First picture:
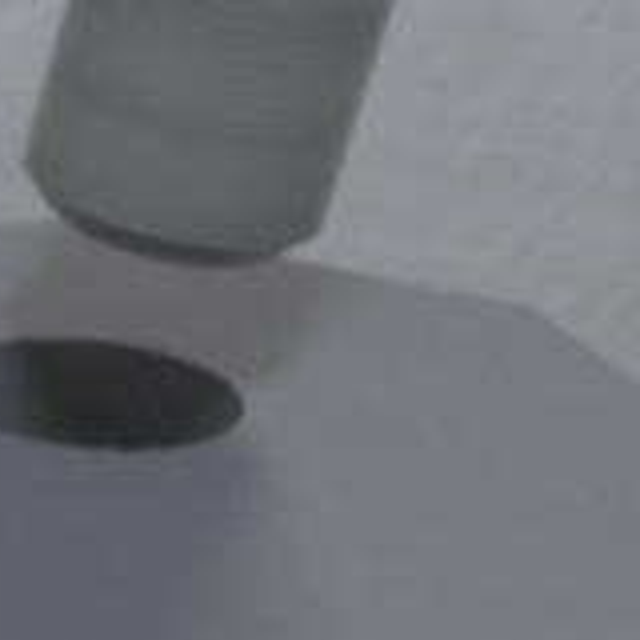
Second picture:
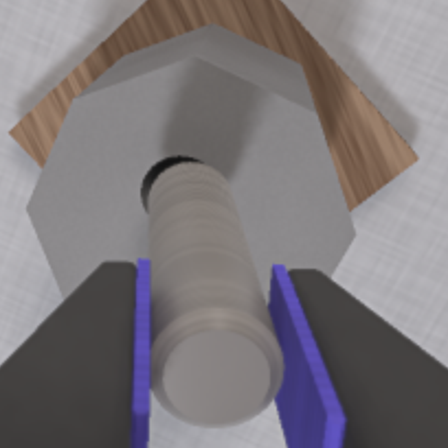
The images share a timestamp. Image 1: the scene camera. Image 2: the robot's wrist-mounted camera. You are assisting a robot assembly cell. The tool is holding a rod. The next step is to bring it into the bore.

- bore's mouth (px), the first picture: (89, 392)
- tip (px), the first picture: (161, 221)
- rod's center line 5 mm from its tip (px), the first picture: (193, 118)
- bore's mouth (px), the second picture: (180, 194)
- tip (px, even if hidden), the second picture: (190, 199)
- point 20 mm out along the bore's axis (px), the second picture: (168, 233)
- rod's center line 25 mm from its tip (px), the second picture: (198, 258)
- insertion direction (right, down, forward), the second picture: [0.17, -0.29, 0.94]
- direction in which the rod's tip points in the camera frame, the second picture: [0.04, -0.30, 0.95]
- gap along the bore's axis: 8 mm
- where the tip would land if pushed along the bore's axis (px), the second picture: (193, 186)
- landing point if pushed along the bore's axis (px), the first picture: (135, 382)
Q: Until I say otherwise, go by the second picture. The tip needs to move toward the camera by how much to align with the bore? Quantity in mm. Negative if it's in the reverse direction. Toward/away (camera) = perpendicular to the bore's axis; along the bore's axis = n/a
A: -2
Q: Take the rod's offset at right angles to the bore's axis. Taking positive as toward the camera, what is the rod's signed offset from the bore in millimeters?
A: +2 mm
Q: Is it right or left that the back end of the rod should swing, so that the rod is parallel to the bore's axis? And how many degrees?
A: left, 7 degrees
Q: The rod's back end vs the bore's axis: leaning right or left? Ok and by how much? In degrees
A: right, 7 degrees
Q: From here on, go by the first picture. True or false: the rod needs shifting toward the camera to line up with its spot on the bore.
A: True
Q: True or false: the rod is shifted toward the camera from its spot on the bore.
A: False
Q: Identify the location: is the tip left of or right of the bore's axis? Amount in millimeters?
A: right, 2 mm
